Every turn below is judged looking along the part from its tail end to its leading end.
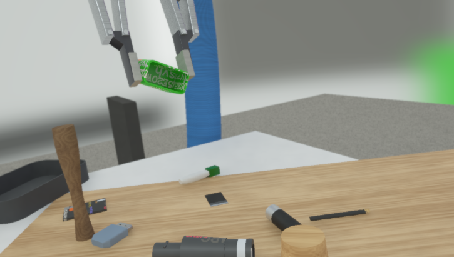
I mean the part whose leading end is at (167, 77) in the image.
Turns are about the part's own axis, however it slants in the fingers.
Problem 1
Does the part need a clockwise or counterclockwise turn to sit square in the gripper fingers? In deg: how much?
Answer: 21.6° clockwise
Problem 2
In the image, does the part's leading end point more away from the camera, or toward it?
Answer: Toward
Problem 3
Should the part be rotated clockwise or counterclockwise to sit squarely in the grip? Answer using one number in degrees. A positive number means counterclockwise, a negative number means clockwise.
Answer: -21.6
